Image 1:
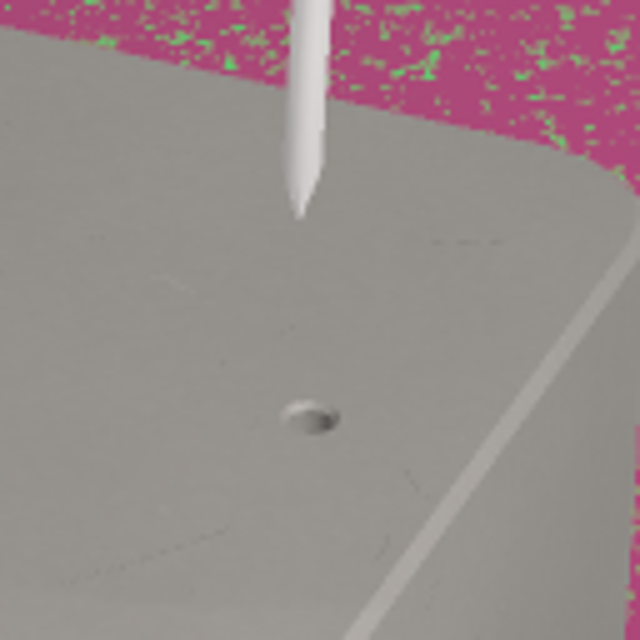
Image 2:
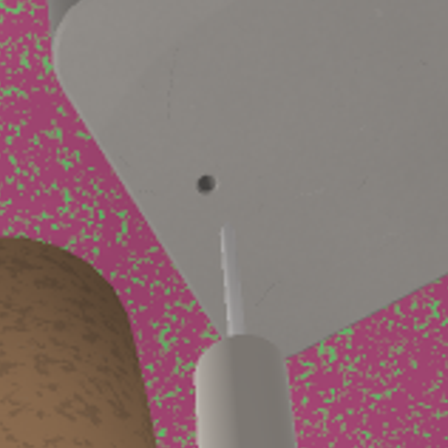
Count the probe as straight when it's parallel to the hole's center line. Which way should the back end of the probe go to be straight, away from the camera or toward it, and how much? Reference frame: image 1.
Away from the camera, 4 degrees.
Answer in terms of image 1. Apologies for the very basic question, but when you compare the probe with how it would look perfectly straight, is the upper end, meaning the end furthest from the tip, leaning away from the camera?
No
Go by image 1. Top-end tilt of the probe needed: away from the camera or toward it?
The top end needs tilting 4° away from the camera.
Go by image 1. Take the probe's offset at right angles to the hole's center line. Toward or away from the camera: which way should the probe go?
Toward the camera
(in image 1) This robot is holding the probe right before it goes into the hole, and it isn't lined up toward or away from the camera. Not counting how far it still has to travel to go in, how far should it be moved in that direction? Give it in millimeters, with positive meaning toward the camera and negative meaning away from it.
+1 mm
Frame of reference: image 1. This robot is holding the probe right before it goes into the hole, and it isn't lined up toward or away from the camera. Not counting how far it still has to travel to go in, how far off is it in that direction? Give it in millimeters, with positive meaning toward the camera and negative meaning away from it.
-1 mm
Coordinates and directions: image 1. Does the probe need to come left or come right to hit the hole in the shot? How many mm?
Right, 1 mm
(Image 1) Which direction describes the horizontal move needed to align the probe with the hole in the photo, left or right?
Right
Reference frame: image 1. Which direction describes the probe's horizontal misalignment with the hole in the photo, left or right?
Left
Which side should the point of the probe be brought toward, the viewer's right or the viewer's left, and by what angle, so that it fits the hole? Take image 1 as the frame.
The viewer's right, 3°
